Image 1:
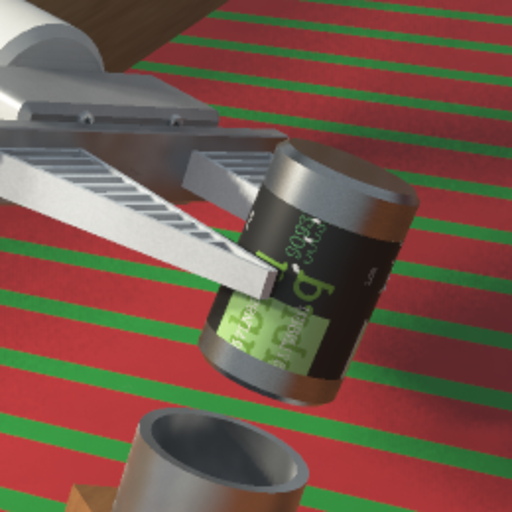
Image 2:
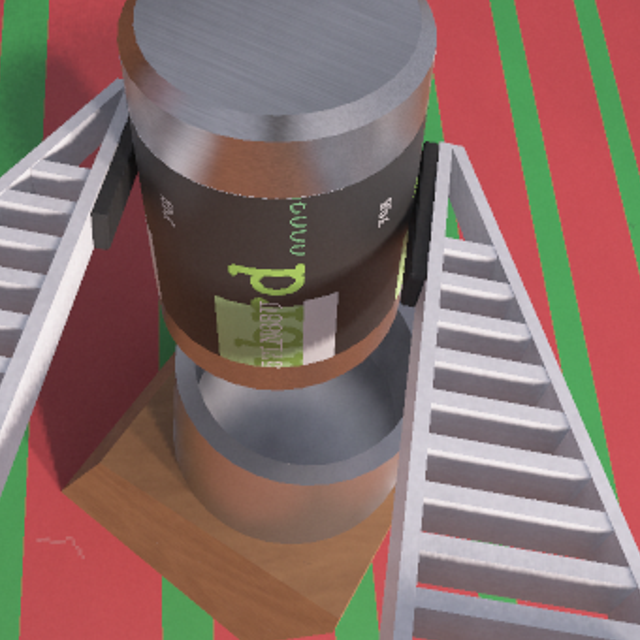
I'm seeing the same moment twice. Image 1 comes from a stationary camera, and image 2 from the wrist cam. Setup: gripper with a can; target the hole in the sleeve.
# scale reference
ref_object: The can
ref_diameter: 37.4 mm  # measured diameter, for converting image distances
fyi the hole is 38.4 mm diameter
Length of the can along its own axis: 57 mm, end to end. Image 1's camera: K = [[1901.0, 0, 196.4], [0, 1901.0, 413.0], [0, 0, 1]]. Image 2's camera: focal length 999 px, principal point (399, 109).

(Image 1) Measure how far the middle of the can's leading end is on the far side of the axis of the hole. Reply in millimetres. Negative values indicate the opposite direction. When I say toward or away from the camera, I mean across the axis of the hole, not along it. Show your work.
Image 1: leading end at (264, 375), hole at (224, 448)
Image 2: leading end at (281, 288), hole at (308, 356)
Let g be the gap along the axis, d the offset away from image 1's camera, and s the offset to the right in image 1
s ≈ 3.7 mm
In image 1 it looks 20.5 mm out along the axis: 0.93 g + 0.38 d = 20.5
In image 2 it looks -6.4 mm across the axis (right is positive): -0.78 d - 0.63 s = -6.4
Solving: g = 19.9 mm, d = 5.2 mm
Answer: +5.2
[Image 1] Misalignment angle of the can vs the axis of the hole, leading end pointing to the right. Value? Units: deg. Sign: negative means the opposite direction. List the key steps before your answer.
Leading end at (264, 375)
50 mm back along its center line: (340, 192)
If it were straight, that would be at (326, 190)
The difference has a component of 15.0 px to the right
At about 4.14 px/mm, that's 15.0 / 4.14 = 3.6 mm
Its rear end leans asin(3.6 / 50) = 4° that way, so its leading end points to the left
Answer: -4
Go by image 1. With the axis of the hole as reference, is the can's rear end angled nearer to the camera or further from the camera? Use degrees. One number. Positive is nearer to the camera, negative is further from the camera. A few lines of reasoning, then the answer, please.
If it were straight, the can would be seen about 70° from end-on
It's seen about 74° from end-on
Its rear end leans 74 - 70 = 4° further from the camera, so its leading end points nearer to the camera
Answer: -4
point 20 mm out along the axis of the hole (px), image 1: (247, 377)
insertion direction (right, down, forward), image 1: [-0.29, 0.88, 0.37]
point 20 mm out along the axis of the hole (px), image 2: (322, 294)
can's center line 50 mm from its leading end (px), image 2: (280, 56)
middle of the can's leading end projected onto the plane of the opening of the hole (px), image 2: (271, 350)
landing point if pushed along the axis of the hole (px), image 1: (240, 445)
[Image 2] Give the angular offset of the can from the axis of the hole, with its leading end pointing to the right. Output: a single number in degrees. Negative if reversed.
+6
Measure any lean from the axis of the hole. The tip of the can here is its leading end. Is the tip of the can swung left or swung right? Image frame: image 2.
It's swung right.
